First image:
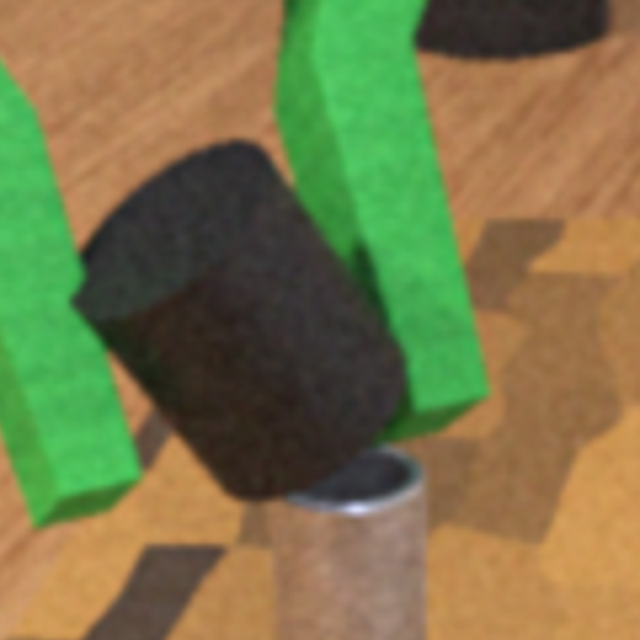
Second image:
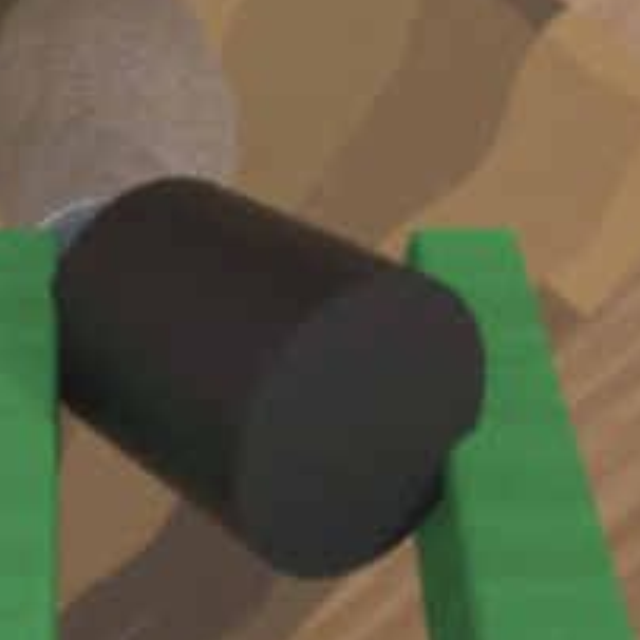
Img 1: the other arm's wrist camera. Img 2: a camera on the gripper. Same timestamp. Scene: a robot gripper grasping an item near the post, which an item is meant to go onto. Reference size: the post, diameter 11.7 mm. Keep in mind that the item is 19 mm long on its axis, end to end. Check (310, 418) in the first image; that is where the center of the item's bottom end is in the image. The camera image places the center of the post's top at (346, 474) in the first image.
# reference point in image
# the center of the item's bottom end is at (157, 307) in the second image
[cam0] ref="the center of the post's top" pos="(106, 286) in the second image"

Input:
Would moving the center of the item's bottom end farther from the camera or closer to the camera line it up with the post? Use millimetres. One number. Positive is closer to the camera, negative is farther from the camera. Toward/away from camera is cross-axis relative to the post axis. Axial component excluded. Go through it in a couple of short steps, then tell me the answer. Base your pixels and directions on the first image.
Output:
The first image: leading end at (310, 418), post at (346, 474)
The second image: leading end at (157, 307), post at (106, 286)
Let g be the gap along the axis, d the offset away from the first image's camera, and s the offset to the right in the first image
s ≈ -2.5 mm
In the first image it looks 4.1 mm out along the axis: 0.9 g + 0.43 d = 4.1
In the second image it looks 1.4 mm out along the axis: 0.35 g + 0.85 d - 0.4 s = 1.4
Solving: g = 5.4 mm, d = -1.7 mm
Answer: -1.7

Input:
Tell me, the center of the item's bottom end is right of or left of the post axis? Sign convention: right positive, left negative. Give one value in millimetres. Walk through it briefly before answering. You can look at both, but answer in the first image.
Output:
Leading end at (310, 418), post at (346, 474)
Gap along the axis ≈ 5.4 mm
Pushed straight on, it lands at (312, 486)
Its miss has a component of 33.9 px left
Scale that way ≈ 13.54 px/mm
Offset = 33.9 / 13.54 = 2.5 mm
Answer: -2.5

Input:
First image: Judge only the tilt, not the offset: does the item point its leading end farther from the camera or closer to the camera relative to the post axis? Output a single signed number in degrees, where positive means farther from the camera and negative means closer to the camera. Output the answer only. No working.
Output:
+13

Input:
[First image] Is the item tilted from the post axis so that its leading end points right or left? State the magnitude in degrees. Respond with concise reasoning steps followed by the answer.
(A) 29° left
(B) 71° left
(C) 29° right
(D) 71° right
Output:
Leading end at (310, 418)
10 mm back along its center line: (235, 319)
If it were straight, that would be at (305, 284)
The difference has a component of 70.2 px left
At about 14.37 px/mm, that's 70.2 / 14.37 = 4.9 mm
Its back end leans asin(4.9 / 10) = 29° that way, so its leading end points right
Answer: C
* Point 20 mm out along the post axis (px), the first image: (338, 209)
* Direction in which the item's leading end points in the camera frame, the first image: [0.56, 0.57, 0.60]
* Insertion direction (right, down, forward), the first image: [0.08, 0.82, 0.57]
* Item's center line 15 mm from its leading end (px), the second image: (319, 402)
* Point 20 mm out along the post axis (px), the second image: (109, 423)
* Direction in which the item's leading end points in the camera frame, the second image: [-0.53, -0.31, 0.79]
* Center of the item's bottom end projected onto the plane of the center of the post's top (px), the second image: (153, 276)

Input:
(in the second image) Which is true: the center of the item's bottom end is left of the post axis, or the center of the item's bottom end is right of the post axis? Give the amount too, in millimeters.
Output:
Right, 3.1 mm

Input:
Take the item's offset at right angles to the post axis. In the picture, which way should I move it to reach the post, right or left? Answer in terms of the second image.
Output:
left
